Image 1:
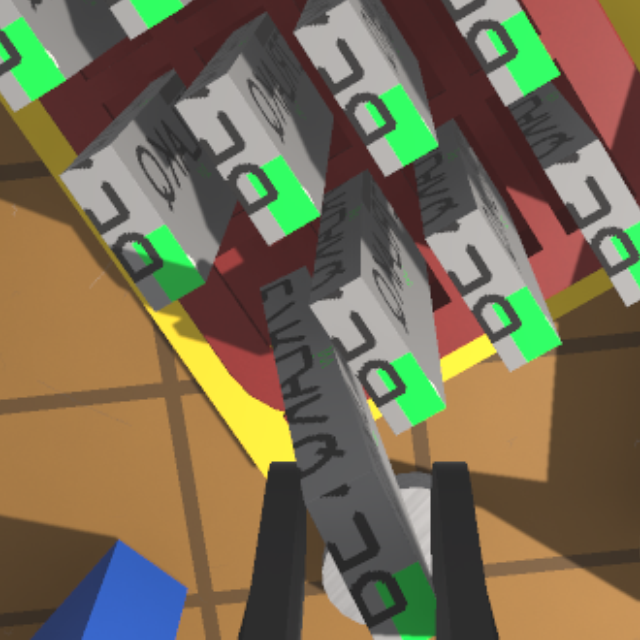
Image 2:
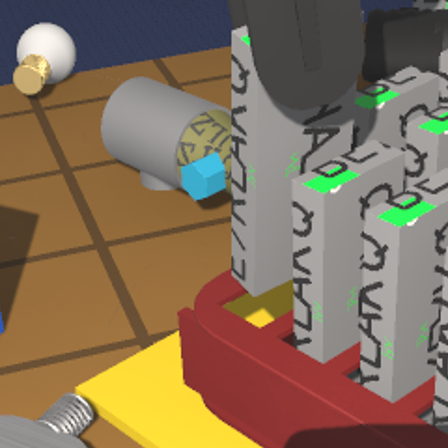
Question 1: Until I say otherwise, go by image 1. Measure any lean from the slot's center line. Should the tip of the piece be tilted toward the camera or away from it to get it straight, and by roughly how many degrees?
Toward the camera, 2°
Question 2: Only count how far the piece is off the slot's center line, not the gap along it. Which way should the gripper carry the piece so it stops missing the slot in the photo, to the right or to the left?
It should carry it to the left.
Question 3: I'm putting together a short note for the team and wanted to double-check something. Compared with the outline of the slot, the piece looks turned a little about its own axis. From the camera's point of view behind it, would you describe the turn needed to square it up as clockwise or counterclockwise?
Counterclockwise
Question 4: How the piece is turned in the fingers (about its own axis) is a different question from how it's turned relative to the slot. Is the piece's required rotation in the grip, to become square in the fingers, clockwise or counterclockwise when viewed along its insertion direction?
Clockwise
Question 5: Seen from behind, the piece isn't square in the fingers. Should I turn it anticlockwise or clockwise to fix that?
clockwise
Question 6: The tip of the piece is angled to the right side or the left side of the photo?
It is angled to the left side.
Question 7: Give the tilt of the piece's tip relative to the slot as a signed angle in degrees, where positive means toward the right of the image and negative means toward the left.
-11°
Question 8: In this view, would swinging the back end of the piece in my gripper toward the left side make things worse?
No
